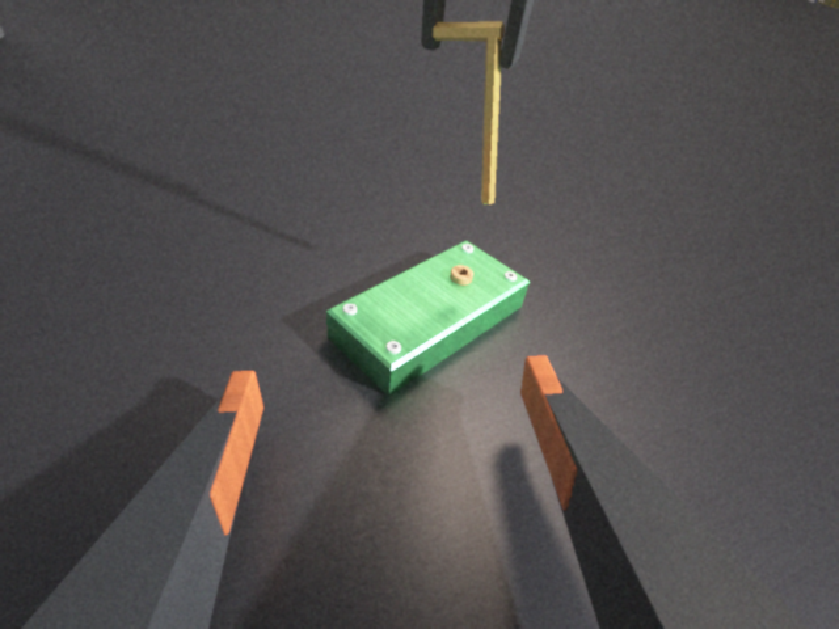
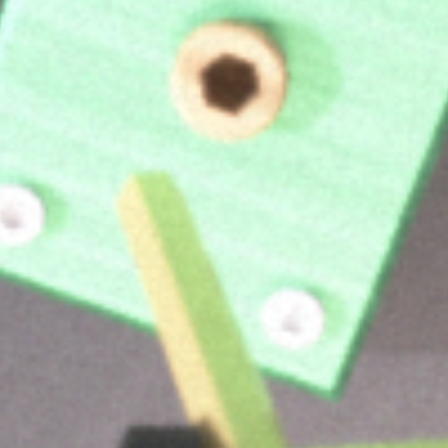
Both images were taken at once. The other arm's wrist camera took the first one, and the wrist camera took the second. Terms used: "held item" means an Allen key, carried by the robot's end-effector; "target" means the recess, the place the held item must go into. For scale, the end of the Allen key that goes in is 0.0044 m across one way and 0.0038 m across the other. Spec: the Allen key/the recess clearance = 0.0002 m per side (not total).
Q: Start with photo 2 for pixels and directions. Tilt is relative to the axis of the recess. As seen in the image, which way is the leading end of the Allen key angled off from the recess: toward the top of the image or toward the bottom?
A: top
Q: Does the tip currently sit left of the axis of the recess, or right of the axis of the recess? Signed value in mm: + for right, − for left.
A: -3.3
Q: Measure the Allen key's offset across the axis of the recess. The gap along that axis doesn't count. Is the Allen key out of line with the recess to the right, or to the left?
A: left
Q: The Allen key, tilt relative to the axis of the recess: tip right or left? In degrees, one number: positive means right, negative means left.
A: -11
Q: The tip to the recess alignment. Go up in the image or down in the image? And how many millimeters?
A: Up, 1.1 mm
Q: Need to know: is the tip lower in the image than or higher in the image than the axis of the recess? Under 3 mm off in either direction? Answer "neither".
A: neither
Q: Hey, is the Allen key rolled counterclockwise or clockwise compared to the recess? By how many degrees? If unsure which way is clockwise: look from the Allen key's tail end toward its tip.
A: Counterclockwise, 21 degrees
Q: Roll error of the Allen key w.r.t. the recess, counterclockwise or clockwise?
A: Counterclockwise
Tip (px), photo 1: (487, 202)
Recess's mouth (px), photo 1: (462, 271)
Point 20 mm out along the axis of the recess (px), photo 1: (471, 224)
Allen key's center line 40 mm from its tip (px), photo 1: (492, 63)
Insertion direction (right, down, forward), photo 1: [-0.10, 0.73, 0.68]
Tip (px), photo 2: (150, 200)
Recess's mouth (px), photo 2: (230, 84)
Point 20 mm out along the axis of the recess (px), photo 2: (213, 149)
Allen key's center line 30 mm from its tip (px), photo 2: (215, 369)
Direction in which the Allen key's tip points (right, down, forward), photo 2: [-0.19, -0.40, 0.90]
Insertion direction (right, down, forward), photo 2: [0.00, -0.35, 0.94]
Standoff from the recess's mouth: 29.0 mm
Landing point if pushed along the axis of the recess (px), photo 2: (182, 100)
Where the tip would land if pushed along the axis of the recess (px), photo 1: (471, 273)
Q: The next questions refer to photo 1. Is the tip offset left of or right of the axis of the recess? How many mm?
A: Right, 3.5 mm
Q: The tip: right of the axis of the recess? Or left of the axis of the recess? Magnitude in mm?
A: Right, 3.5 mm
